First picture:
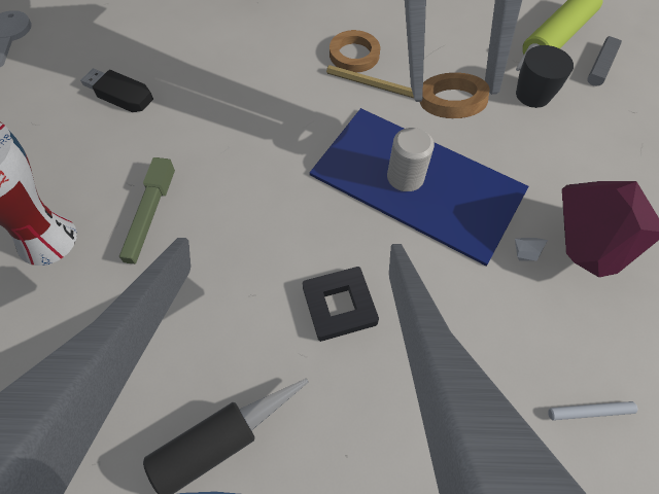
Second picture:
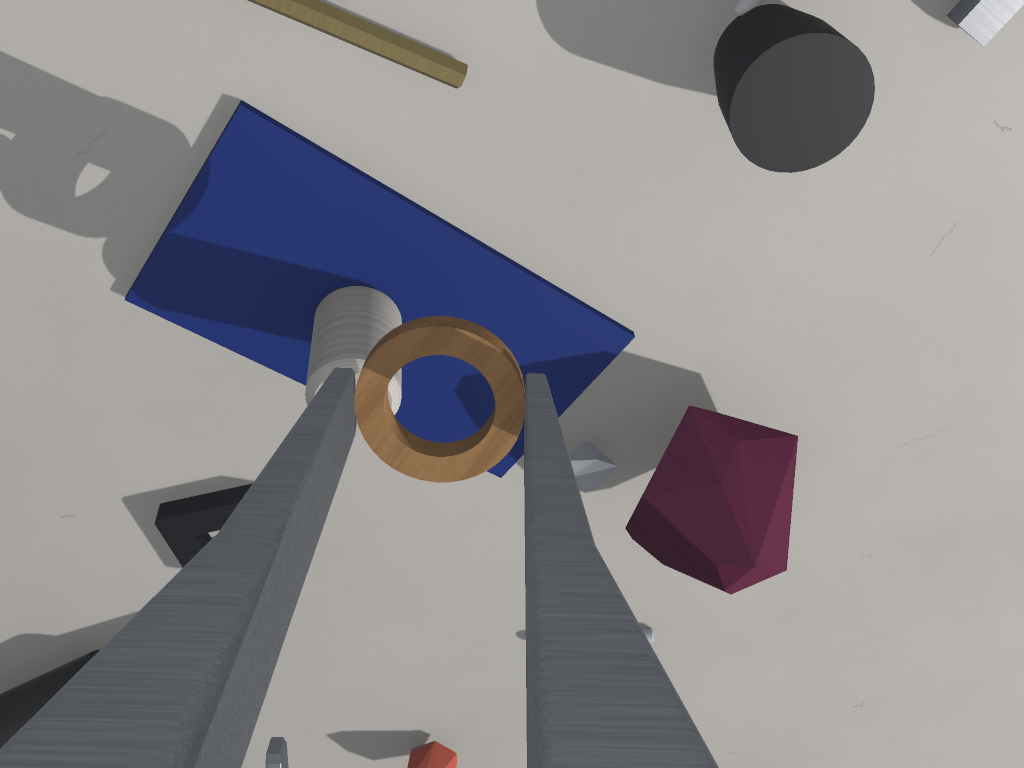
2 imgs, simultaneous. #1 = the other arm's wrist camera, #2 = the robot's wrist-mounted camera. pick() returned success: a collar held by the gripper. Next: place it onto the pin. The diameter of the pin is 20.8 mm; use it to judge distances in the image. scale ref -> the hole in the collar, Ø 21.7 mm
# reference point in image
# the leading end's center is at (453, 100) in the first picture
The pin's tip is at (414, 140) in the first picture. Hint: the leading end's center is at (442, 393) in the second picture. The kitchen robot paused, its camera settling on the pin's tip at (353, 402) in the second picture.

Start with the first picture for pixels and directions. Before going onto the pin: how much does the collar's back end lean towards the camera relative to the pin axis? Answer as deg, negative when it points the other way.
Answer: -13

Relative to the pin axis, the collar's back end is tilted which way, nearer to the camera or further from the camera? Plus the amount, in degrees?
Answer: further, 13°

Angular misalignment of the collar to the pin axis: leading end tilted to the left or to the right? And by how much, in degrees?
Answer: right, 10°

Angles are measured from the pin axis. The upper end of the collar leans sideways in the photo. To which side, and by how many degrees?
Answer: Left, 10°

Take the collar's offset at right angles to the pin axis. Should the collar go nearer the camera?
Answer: Yes

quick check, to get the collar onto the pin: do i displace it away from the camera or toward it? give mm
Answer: toward the camera, 18.6 mm
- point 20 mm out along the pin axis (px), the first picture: (420, 112)
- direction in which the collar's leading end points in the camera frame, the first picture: [0.09, 0.70, 0.71]
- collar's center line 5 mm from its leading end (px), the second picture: (440, 404)
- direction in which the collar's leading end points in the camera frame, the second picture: [0.00, -0.38, 0.92]
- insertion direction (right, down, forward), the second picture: [-0.09, -0.62, 0.78]
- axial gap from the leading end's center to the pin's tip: 13.9 mm
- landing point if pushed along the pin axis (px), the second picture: (440, 352)
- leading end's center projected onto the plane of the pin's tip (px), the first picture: (447, 120)

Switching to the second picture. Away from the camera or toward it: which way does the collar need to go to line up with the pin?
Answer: away

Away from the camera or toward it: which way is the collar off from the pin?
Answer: toward
